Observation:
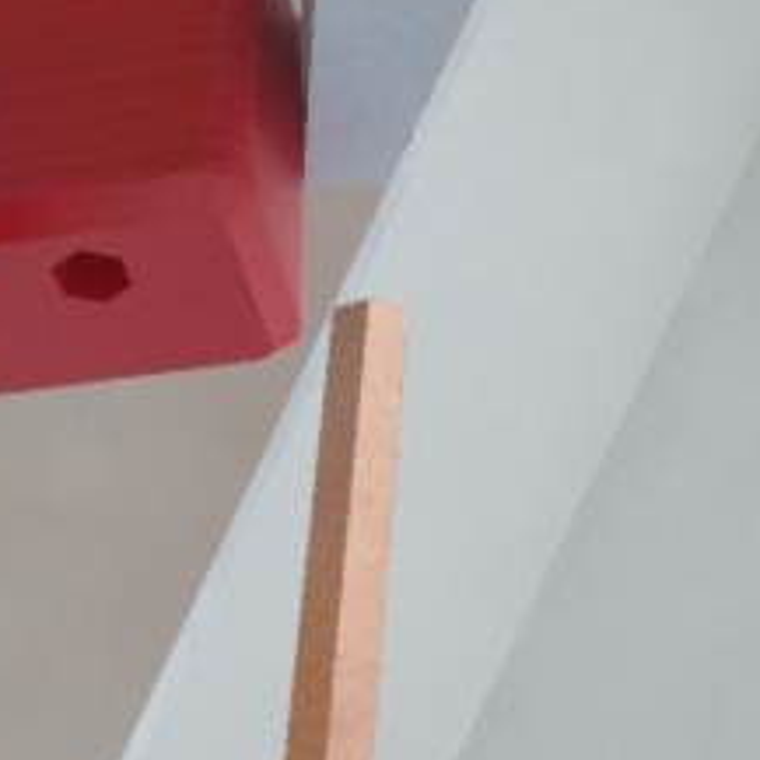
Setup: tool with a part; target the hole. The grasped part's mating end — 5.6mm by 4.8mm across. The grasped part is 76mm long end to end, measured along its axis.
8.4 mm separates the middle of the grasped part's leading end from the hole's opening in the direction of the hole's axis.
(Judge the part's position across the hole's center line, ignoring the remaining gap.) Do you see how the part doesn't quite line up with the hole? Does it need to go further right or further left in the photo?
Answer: It needs to go further left.
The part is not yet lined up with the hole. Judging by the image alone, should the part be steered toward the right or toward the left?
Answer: Toward the left
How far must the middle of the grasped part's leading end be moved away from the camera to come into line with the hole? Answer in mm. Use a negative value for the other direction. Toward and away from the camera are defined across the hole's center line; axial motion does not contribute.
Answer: 7.0
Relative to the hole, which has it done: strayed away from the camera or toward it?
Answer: toward
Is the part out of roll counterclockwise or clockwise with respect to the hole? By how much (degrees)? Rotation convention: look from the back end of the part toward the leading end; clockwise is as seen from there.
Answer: Clockwise, 12°
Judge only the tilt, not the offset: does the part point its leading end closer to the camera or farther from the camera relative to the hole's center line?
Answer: Closer
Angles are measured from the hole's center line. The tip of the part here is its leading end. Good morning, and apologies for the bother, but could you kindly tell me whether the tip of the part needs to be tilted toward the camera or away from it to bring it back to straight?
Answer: Away
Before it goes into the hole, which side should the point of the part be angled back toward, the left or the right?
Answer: It should be angled back toward the left.
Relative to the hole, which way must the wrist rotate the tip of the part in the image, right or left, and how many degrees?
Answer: Left, 5 degrees
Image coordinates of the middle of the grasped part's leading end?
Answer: (370, 318)
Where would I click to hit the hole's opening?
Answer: (92, 276)
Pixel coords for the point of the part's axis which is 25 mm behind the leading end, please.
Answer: (336, 673)
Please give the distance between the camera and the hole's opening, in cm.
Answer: 13.9 cm
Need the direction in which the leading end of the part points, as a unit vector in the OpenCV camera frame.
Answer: [0.12, -0.81, 0.57]
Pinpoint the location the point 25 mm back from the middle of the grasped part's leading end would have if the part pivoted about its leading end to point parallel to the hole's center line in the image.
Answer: (375, 658)
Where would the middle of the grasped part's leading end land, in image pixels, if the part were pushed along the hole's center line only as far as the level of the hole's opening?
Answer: (368, 223)
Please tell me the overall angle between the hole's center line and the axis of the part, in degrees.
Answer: 7°
